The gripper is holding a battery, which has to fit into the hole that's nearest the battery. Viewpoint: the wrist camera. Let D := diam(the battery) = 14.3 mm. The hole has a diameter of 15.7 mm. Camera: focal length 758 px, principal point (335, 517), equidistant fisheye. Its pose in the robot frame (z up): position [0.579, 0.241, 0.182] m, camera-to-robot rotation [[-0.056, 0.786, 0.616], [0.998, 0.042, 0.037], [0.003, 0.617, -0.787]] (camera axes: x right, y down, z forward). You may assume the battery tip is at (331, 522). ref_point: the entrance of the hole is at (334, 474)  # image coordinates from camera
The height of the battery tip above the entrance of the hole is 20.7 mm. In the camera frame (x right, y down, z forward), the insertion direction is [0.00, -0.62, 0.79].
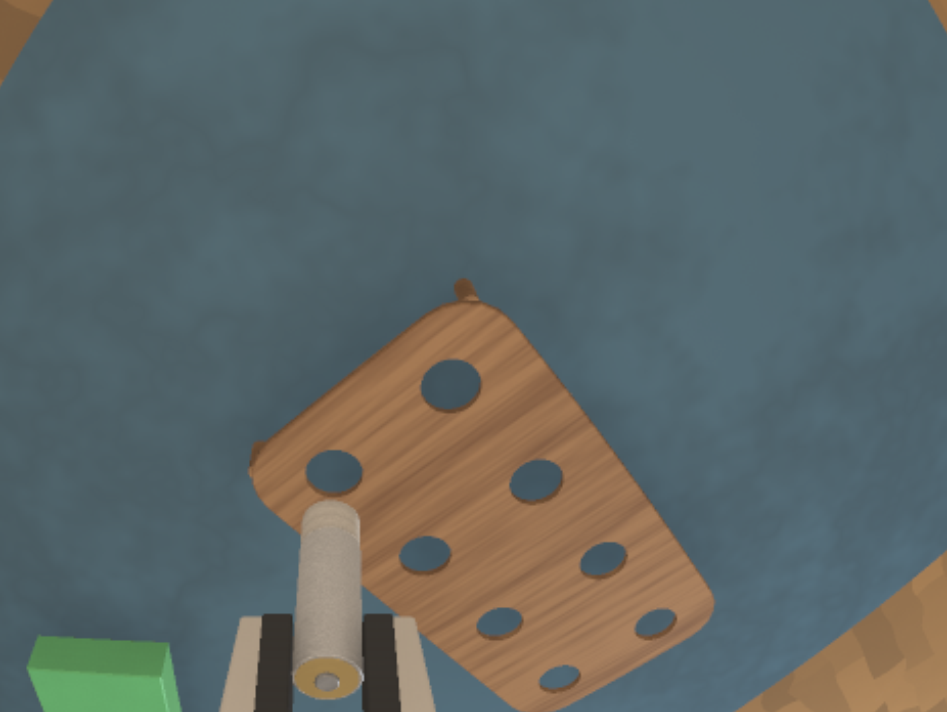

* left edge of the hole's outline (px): (305, 474)
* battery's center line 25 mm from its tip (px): (329, 592)
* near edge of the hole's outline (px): (334, 449)
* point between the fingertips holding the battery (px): (327, 638)
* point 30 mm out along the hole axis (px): (334, 546)
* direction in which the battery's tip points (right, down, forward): [0.01, -0.62, 0.78]
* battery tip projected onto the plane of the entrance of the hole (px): (331, 474)

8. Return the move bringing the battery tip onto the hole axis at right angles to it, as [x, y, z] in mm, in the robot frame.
[-0.2, 0.8, 0.0]

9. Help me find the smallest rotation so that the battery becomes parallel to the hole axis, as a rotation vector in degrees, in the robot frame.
[-1, 0, 0]

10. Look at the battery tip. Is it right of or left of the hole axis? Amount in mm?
0.8 mm left

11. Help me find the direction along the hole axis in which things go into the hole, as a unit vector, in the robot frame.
[0.00, 0.00, -1.00]
